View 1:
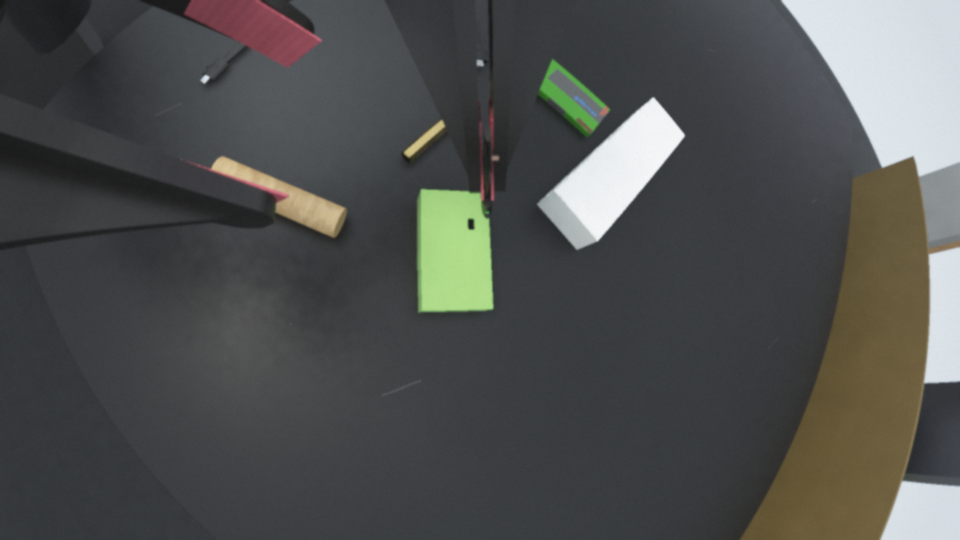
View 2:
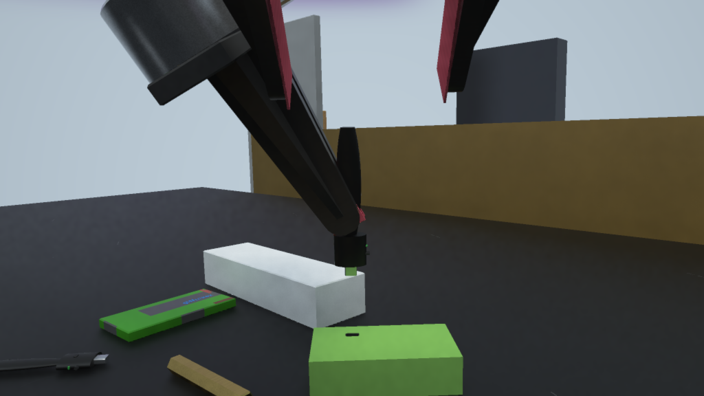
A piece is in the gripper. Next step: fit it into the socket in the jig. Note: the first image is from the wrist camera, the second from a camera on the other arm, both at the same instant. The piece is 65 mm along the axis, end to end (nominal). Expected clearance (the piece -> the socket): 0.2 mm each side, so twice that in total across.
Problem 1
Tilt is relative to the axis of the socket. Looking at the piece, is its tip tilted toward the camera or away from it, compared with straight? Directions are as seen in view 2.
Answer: away
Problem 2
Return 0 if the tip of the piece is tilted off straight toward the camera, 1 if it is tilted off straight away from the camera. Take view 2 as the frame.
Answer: 1
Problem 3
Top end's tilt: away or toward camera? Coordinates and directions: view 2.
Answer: toward
